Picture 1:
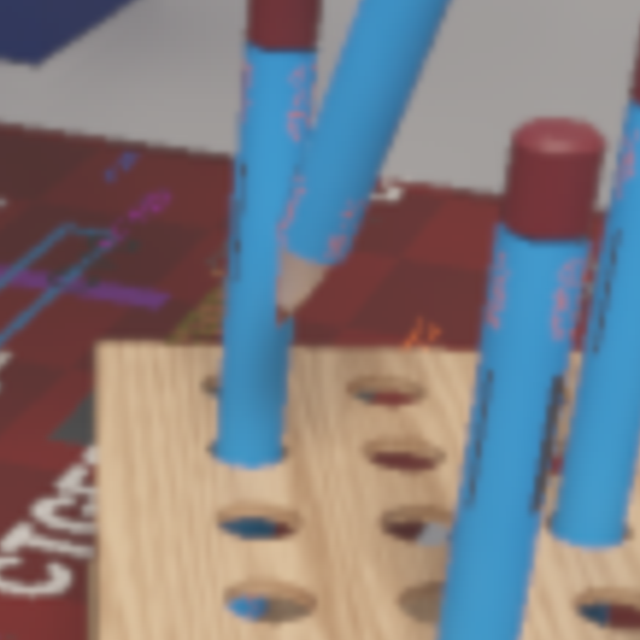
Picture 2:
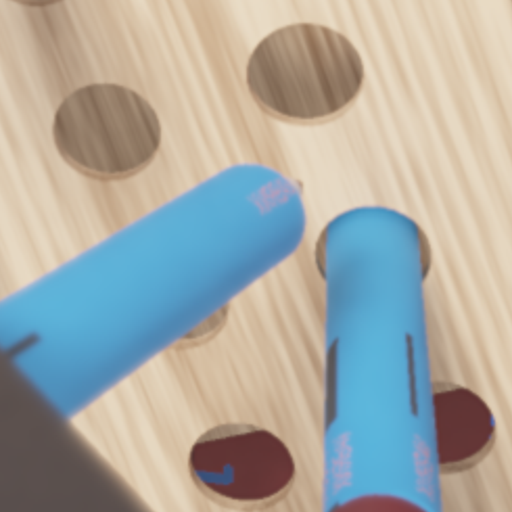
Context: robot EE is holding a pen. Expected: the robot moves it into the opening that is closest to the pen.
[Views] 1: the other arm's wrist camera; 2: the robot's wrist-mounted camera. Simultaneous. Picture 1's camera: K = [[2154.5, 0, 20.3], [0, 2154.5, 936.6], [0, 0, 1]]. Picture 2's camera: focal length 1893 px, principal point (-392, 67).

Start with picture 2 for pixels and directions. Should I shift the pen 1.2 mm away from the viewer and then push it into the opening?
Not yet. That move goes the wrong way. Tilt the pen's tail end 17 degrees to the right and 9 degrees away from the viewer, pivoting on its leading end. Move the pen 1.2 mm toward the viewer. Then slide it straight in.
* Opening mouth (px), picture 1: (258, 521)
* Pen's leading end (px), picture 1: (278, 323)
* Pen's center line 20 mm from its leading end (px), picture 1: (330, 190)
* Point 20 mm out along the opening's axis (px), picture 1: (270, 383)
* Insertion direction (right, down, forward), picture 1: [-0.01, 0.79, 0.61]
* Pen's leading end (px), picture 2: (297, 184)
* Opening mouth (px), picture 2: (304, 75)
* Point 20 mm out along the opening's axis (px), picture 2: (301, 143)
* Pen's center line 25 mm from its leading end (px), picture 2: (204, 246)
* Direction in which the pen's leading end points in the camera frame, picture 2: [0.61, -0.17, 0.78]
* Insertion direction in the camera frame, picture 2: [0.34, -0.34, 0.88]
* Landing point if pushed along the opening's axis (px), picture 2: (302, 85)
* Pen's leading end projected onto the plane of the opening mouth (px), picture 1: (261, 517)
